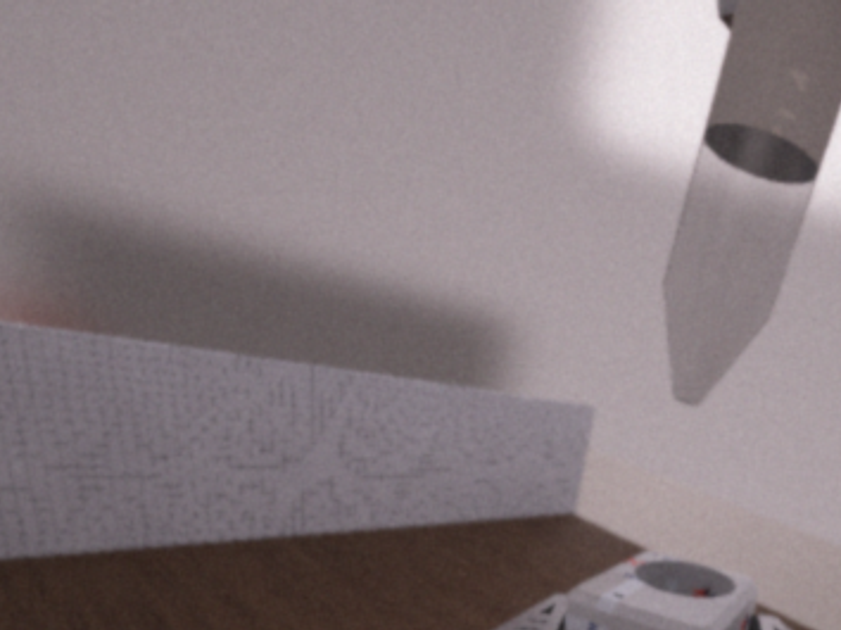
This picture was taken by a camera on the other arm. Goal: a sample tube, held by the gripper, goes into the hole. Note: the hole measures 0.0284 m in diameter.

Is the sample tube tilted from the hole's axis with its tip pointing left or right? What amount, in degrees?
9° left
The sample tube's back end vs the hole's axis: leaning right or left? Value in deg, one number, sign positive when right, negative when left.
9
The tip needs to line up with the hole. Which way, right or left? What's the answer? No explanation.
right
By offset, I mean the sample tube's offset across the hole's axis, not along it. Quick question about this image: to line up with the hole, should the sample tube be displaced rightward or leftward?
It should be displaced rightward.
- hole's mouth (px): [685, 577]
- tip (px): [685, 402]
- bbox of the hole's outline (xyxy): [634, 560, 735, 597]
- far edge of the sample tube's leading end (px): [686, 401]
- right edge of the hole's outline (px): [735, 585]
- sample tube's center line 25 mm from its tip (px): [718, 292]
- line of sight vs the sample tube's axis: 86°
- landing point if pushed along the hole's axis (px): [660, 574]
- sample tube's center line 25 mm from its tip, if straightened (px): [702, 289]
